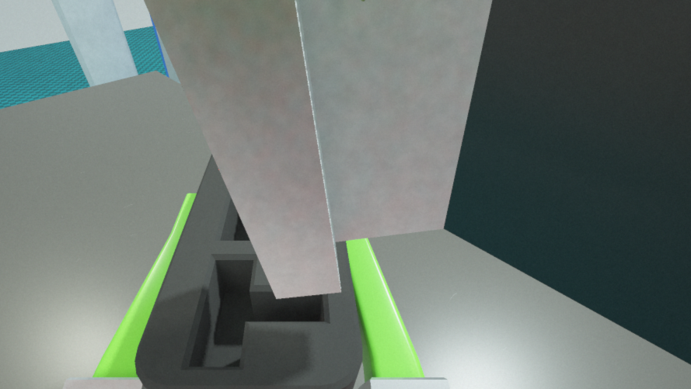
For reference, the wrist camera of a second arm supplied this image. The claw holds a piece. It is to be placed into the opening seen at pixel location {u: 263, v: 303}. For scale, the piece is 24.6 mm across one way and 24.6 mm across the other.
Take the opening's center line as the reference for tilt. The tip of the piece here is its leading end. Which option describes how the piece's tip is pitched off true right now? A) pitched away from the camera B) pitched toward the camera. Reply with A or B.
A
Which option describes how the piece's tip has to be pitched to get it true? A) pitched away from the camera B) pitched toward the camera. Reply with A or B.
B
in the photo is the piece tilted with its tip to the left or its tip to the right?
right
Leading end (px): (355, 225)
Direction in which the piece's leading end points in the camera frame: [0.18, 0.69, 0.70]
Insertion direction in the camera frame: [0.00, 0.73, 0.69]
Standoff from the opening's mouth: 21.5 mm
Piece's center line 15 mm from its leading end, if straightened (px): (370, 139)
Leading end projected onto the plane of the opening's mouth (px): (342, 300)
